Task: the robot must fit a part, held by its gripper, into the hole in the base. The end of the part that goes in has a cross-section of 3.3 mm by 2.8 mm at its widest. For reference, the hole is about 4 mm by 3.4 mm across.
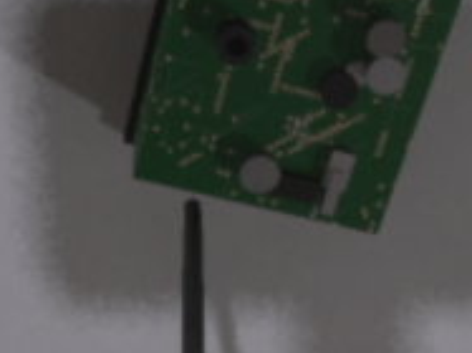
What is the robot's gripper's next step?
Twist the part 16 deg clockwise, as seen from its tail end. Move the part 9.8 mm to the right and 24.1 mm nearer to the camera. Then guide it straight in.
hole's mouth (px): (237, 46)
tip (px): (192, 206)
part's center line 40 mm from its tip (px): (193, 324)
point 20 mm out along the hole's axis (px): (243, 91)
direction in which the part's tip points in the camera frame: [-0.05, -0.56, 0.83]
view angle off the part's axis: 25 deg
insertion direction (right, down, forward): [-0.07, -0.56, 0.83]
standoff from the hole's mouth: 7.5 mm
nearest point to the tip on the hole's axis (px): (239, 62)
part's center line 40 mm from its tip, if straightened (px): (198, 325)
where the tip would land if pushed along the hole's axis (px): (191, 187)
